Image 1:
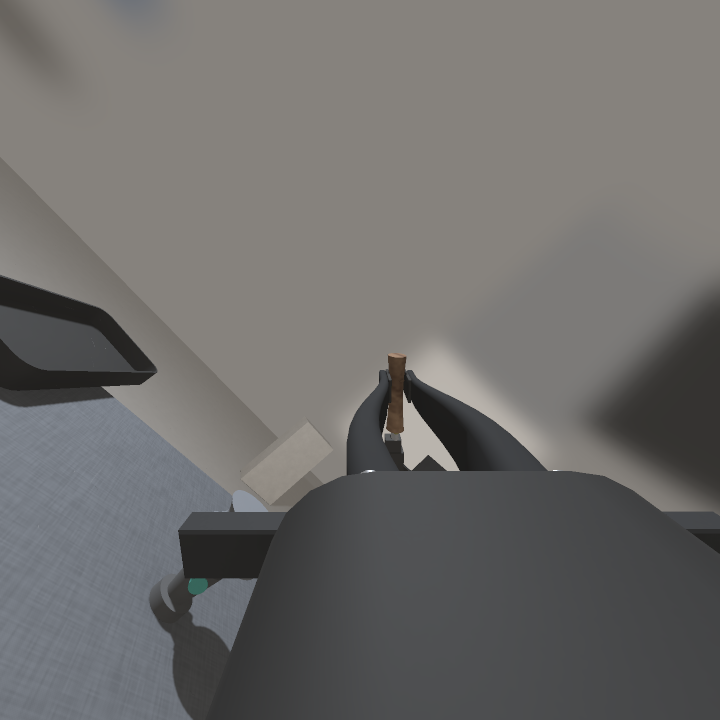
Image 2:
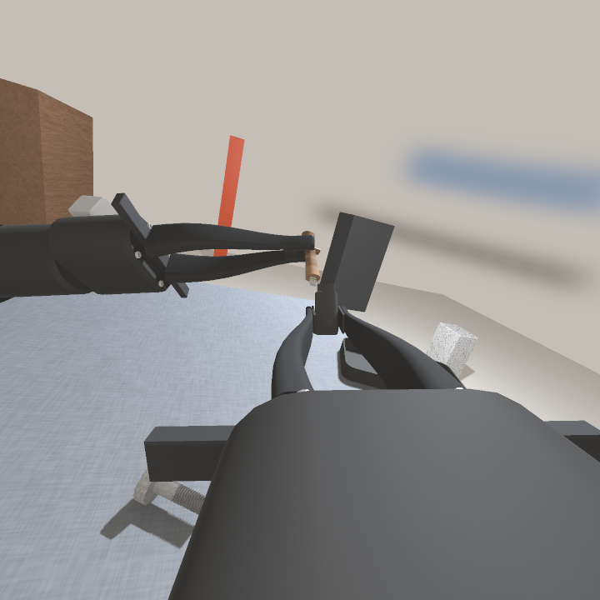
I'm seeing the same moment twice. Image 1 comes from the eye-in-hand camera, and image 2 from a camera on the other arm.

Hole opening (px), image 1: (392, 436)
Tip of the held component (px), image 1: (394, 439)
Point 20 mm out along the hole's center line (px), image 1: (393, 405)
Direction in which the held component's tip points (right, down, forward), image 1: [0.00, 0.97, 0.25]
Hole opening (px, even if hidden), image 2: (325, 287)
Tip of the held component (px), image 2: (313, 285)
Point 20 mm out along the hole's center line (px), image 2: (325, 266)
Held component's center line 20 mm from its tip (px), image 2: (311, 263)
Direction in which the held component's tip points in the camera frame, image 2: [0.07, 0.84, -0.54]
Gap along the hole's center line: 2.1 mm
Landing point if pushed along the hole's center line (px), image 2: (313, 287)
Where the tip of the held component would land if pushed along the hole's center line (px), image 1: (394, 442)
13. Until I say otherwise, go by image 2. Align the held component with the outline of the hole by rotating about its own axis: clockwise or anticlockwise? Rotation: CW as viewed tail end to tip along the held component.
Clockwise
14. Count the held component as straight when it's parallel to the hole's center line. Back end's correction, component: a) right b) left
a
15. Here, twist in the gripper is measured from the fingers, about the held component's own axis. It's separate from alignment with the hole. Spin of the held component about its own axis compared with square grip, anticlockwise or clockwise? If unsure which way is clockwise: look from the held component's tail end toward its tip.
Anticlockwise
